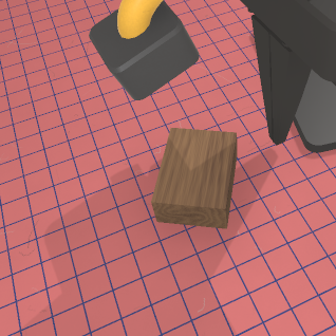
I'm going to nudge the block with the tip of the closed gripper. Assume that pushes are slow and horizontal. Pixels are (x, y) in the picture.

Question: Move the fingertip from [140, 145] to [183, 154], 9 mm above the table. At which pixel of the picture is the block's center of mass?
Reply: [197, 176]

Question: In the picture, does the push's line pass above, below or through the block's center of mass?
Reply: Above it

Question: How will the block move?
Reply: It slides, and turns clockwise by about 15° (seen from above).
